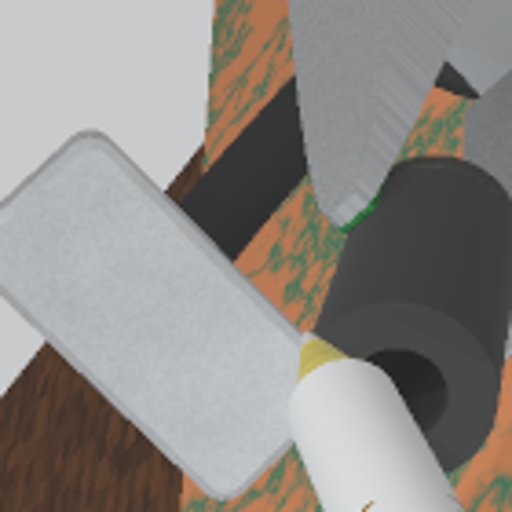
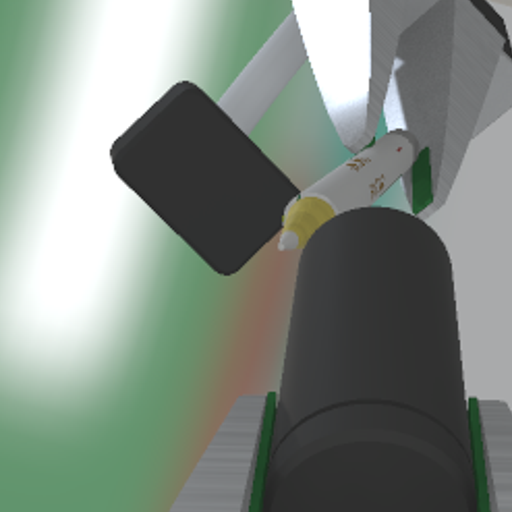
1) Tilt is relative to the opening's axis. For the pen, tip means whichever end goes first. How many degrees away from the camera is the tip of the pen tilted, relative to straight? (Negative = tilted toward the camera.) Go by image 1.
8°

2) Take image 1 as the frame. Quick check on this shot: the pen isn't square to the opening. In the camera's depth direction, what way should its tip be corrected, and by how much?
Toward the camera, 8°

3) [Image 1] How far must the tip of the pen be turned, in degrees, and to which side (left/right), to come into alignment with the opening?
17 degrees, right

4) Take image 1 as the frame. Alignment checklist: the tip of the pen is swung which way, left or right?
left

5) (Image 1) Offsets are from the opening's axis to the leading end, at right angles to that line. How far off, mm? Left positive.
8.9 mm

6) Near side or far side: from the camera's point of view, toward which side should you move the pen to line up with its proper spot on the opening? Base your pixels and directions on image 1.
Far side

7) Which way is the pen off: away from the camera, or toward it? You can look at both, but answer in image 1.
toward
